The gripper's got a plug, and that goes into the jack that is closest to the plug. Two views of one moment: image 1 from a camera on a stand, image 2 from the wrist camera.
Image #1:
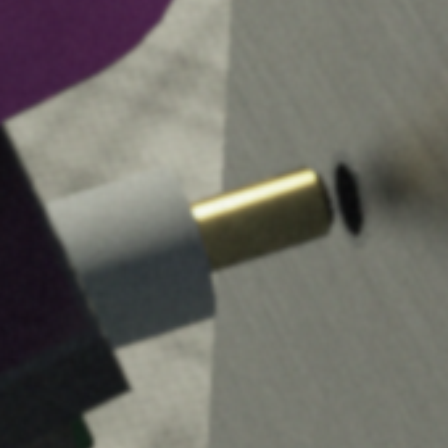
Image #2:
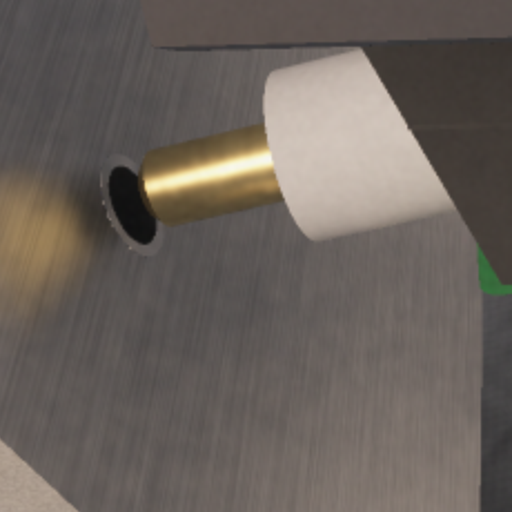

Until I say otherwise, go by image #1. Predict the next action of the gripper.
Swing the plug's tail end 6° up in the image and 5° towards the camera, pivoting on its tip. Then push it straight in.
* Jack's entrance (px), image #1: (349,199)
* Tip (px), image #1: (325,198)
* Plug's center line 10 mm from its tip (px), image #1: (200,238)
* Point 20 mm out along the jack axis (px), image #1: (95,253)
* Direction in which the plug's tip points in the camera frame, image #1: [0.94, -0.29, 0.16]
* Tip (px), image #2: (151,190)
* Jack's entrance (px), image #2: (132,205)
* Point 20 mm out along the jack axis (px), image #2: (387,116)
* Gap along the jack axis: 1.9 mm
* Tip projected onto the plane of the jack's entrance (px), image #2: (127,199)
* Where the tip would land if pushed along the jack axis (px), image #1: (349,193)

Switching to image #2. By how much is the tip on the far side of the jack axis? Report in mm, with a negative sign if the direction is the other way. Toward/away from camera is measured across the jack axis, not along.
-0.4

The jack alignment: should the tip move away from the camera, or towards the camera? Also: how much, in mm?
0.4 mm away

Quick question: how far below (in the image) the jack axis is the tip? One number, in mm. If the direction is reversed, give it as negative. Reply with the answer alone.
-0.5

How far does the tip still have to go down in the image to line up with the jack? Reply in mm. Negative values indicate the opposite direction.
0.5
